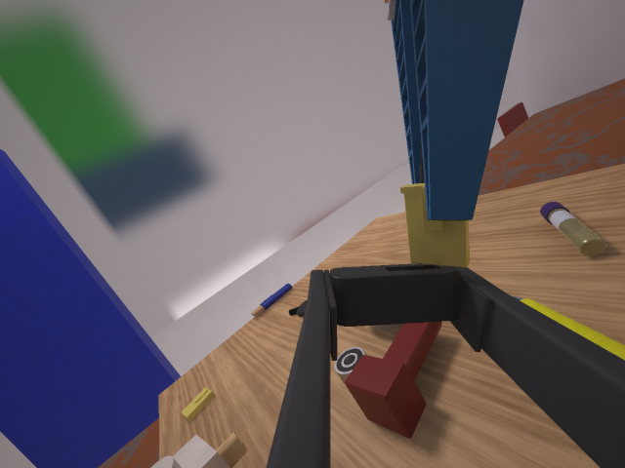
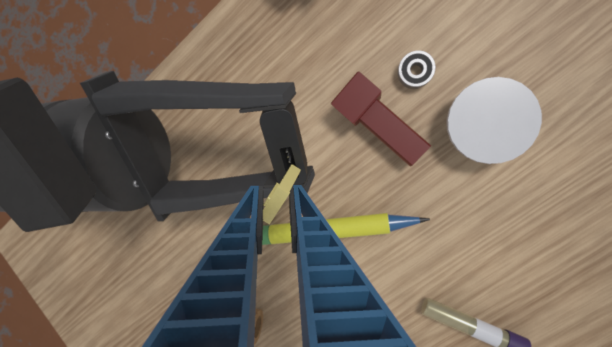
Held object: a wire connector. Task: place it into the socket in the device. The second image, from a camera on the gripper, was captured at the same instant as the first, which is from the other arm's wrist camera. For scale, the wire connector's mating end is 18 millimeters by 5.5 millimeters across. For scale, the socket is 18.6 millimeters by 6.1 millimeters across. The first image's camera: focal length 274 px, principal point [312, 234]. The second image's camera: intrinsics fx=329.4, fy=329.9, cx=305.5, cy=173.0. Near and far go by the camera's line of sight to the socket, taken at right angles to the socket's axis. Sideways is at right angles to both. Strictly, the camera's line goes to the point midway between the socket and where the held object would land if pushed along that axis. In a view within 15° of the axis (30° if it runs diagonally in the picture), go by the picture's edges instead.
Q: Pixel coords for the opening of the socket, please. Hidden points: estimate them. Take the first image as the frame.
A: [412, 267]
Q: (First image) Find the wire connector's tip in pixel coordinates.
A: [438, 262]
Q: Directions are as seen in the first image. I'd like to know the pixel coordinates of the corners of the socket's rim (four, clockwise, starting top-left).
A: [383, 267], [434, 264], [442, 268], [388, 271]
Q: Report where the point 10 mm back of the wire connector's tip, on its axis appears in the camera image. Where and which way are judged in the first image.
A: [437, 234]
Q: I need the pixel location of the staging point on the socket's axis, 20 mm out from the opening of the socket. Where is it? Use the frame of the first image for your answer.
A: [411, 210]
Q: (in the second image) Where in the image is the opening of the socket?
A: [289, 163]
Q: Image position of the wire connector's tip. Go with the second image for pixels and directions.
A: [288, 179]
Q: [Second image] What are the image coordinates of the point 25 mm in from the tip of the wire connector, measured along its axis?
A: [274, 204]
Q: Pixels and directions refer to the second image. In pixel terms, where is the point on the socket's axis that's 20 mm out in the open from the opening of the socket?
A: [286, 185]
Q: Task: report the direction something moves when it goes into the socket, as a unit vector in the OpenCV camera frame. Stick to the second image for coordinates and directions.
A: [0.02, -0.52, 0.85]
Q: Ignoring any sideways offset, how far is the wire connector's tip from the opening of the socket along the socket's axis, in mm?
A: 2.0 mm
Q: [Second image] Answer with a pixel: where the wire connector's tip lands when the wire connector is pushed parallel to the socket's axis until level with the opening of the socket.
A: [288, 177]
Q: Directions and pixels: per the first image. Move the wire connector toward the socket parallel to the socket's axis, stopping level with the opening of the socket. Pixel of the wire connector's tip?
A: [438, 268]
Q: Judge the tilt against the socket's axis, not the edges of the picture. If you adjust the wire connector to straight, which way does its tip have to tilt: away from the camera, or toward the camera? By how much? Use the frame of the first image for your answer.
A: Toward the camera, 12 degrees
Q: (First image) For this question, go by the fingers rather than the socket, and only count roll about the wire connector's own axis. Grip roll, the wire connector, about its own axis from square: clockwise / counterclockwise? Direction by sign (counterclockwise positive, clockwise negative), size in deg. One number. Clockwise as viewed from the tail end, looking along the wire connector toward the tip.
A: -28
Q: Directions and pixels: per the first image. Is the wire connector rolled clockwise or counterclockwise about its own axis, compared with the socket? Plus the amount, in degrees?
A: clockwise, 41°
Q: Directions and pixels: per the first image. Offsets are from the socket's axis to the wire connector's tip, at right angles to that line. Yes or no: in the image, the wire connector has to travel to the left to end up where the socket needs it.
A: Yes
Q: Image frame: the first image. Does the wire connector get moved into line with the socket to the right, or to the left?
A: left
